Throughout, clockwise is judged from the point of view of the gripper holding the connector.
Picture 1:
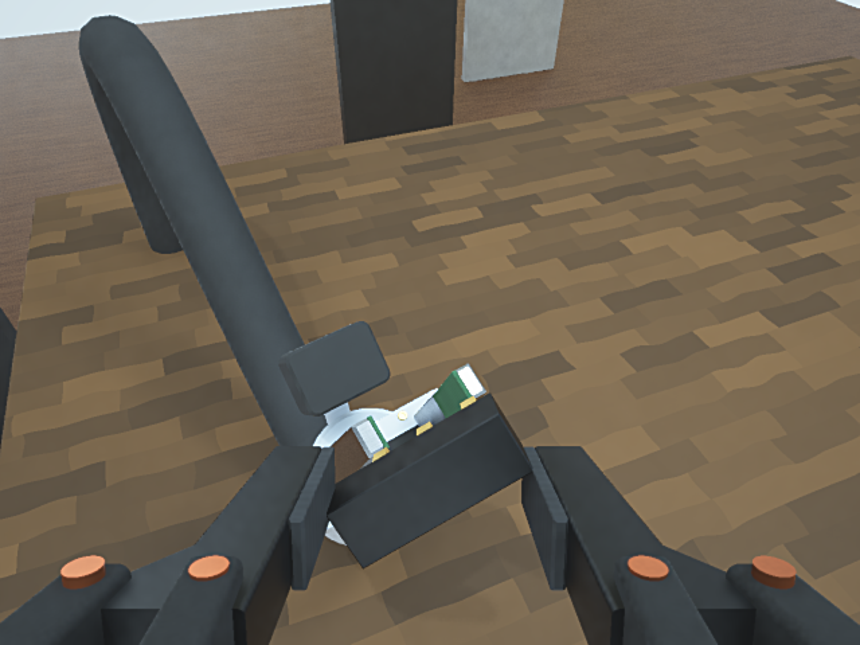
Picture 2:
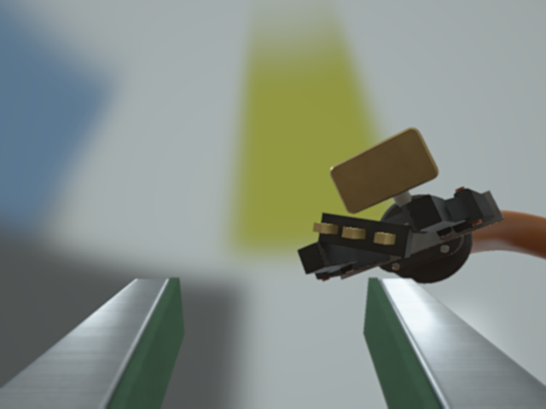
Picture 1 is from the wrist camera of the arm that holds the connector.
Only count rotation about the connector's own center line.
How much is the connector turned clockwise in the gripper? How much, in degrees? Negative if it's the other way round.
-31.5
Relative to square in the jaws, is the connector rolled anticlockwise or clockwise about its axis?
Anticlockwise
